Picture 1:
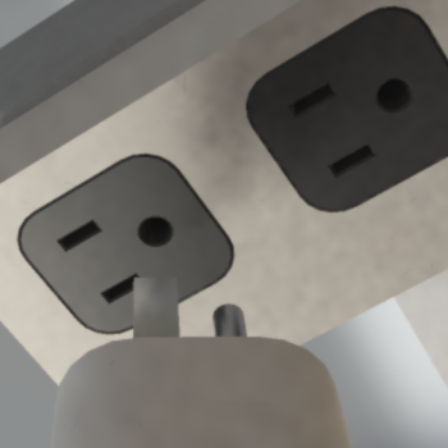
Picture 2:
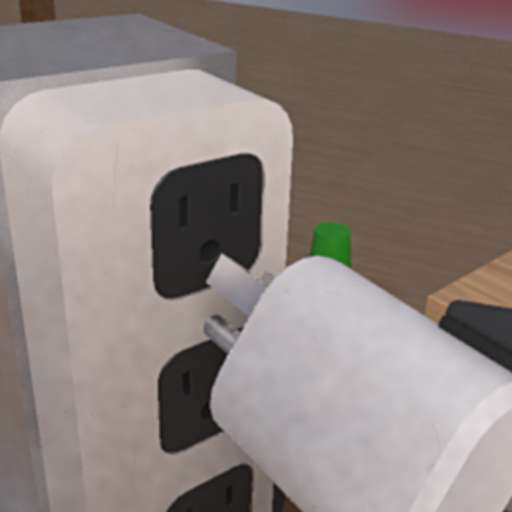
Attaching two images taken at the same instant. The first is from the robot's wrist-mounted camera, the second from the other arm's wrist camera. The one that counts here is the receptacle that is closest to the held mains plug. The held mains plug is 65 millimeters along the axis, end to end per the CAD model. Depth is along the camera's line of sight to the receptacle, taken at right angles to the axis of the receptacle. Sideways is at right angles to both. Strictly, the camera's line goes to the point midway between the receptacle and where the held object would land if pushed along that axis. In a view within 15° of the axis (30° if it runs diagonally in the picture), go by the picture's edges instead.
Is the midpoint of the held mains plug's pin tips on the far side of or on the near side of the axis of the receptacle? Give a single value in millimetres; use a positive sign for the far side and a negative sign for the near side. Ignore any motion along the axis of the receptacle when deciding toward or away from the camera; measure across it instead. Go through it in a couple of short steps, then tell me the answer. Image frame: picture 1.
Picture 1: tip at x=189, y=314, receptacle at x=126, y=248
Picture 2: tip at x=225, y=298, receptacle at x=210, y=227
Let g be the gap along the axis, d the offset away from picture 1's camera, and s the offset to the right in picture 1
s ≈ 10.0 mm
In picture 1 it looks 9.4 mm out along the axis: 0.56 g + 0.83 d - 0.05 s = 9.4
In picture 2 it looks 10.5 mm out along the axis: 0.67 g - 0.74 d + 0.12 s = 10.5
Solving: g = 15.5 mm, d = 1.5 mm
Final answer: 1.5
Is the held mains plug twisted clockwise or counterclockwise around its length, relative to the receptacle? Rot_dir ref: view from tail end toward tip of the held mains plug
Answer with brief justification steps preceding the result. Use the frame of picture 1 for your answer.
Across its tip, its midline runs from x=135, y=314 to x=243, y=314
Matched to the receptacle, that would run from x=144, y=338 to x=235, y=289
So it's rolled about 34° clockwise
Final answer: clockwise
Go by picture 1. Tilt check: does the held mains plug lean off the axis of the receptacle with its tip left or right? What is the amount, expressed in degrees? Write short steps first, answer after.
Tip at x=189, y=314
20 mm back along its center line: x=196, y=413
If it were straight, that would be at x=194, y=412
The difference has a component of 1.7 px right
At about 7.65 px/mm, that's 1.7 / 7.65 = 0.2 mm
Its tail end leans asin(0.2 / 20) = 1° that way, so its tip points left
Final answer: left, 1°
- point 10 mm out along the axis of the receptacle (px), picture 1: x=124, y=284
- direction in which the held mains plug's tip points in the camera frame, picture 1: [-0.01, -0.39, 0.92]
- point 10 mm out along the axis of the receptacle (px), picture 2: x=237, y=245
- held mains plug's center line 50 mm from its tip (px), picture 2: x=404, y=442
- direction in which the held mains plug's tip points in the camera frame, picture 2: [-0.62, -0.41, 0.67]
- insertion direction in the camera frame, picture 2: [-0.63, -0.40, 0.66]
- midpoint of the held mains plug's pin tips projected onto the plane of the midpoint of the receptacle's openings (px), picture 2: x=184, y=266
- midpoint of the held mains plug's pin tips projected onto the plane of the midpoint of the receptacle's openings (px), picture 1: x=185, y=255
